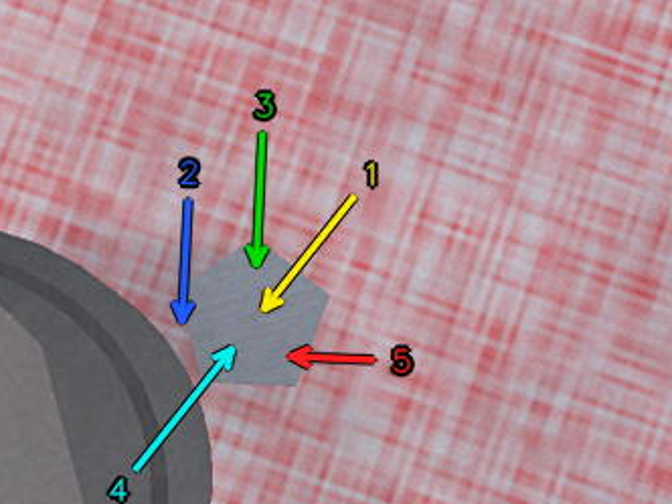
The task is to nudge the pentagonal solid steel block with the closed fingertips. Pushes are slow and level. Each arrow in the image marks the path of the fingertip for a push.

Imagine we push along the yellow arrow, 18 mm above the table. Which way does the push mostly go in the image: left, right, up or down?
down

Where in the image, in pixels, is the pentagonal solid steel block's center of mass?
[253, 321]

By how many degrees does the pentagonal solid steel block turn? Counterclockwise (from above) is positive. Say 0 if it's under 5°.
0
